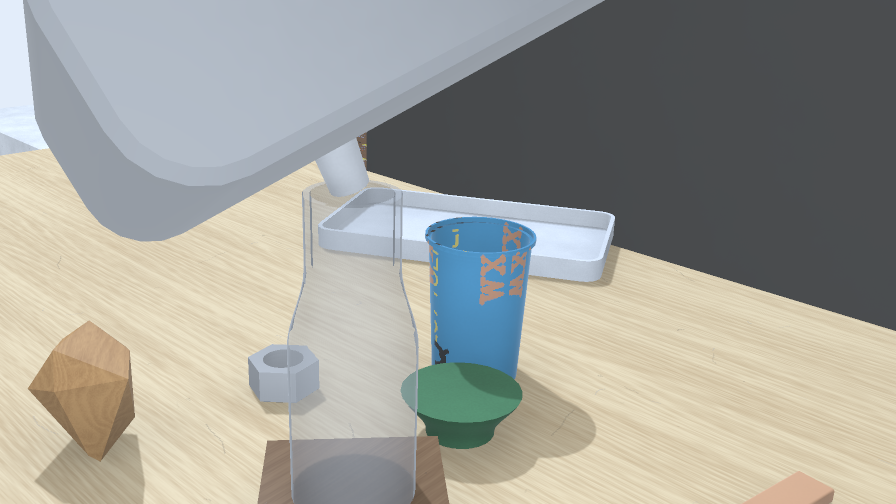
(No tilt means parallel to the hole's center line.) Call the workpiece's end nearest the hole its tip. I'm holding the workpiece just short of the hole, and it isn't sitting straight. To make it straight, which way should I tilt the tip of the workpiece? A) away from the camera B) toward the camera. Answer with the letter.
B
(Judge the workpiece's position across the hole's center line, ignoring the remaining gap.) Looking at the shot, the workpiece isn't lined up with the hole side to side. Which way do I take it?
Right
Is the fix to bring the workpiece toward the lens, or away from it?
Away from the lens, 2.1 mm.
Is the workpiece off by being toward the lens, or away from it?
Toward the lens, 2.1 mm.
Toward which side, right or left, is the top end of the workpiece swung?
left
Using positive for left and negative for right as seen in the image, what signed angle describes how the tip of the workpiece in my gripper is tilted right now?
-19°
